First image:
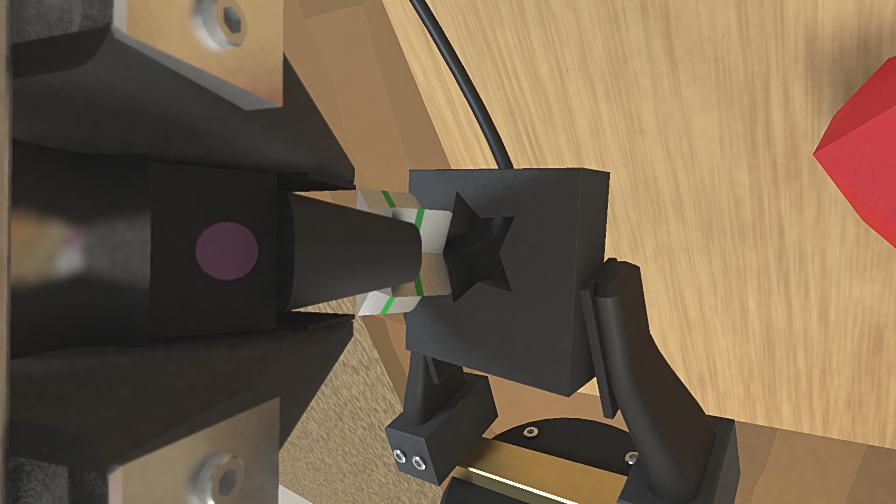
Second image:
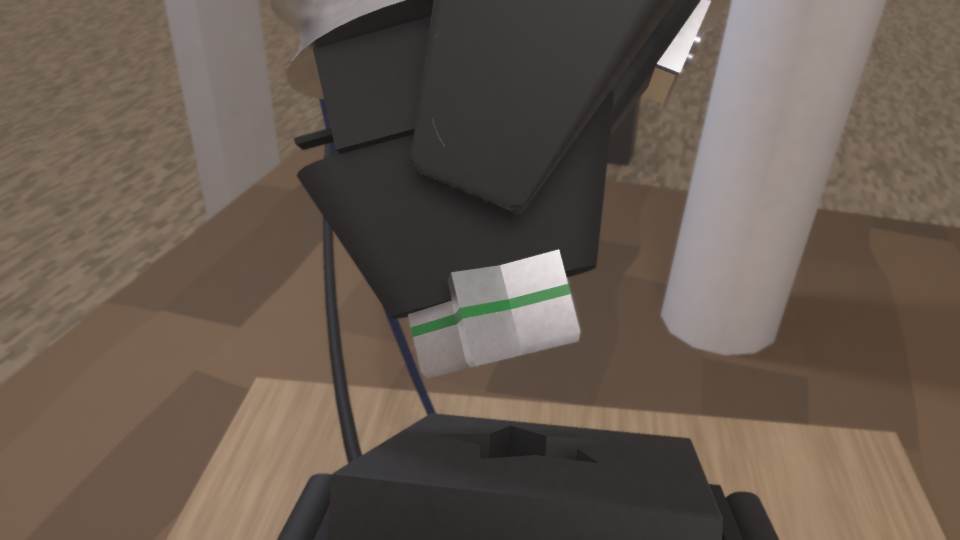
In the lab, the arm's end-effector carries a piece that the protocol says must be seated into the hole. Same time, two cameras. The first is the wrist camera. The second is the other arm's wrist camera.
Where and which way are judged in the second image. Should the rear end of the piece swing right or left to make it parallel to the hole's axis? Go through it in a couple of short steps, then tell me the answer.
Leading end at (509, 358)
50 mm back along its center line: (434, 52)
If it were straight, that would be at (530, 31)
The difference has a component of 96.7 px left
At about 6.38 px/mm, that's 96.7 / 6.38 = 15.2 mm
Its rear end leans asin(15.2 / 50) = 18° that way, so its leading end points right
=> right
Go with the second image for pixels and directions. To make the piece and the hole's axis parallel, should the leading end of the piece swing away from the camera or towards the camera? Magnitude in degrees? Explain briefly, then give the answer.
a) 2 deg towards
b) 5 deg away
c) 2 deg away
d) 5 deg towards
If it were straight, the piece would be seen about 85° from end-on
It's seen about 90° from end-on
Its rear end leans 90 - 85 = 5° away from the camera, so its leading end points towards the camera
=> b
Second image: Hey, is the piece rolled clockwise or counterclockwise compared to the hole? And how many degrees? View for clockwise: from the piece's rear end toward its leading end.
counterclockwise, 6 deg
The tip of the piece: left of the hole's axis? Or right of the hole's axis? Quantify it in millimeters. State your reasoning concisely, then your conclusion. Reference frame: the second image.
Leading end at (509, 358), hole at (525, 443)
Gap along the axis ≈ 12.6 mm
Pushed straight in, it lands at (504, 441)
Its miss has a component of 21.3 px left
Scale that way ≈ 6.61 px/mm
Offset = 21.3 / 6.61 = 3.2 mm
=> left, 3.2 mm
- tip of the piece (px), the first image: (423, 252)
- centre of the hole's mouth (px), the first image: (470, 249)
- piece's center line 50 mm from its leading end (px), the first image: (147, 250)
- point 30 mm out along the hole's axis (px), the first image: (375, 261)
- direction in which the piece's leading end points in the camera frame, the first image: [0.82, 0.01, 0.57]
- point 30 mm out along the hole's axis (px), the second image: (537, 245)
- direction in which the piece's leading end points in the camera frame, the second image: [0.24, 0.96, -0.12]
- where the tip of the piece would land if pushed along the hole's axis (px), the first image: (458, 248)
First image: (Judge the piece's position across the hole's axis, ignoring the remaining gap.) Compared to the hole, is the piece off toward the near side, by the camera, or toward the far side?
Toward the far side, 3.2 mm.
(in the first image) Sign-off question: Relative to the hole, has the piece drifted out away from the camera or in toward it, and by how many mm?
Out away from the camera, 3.2 mm
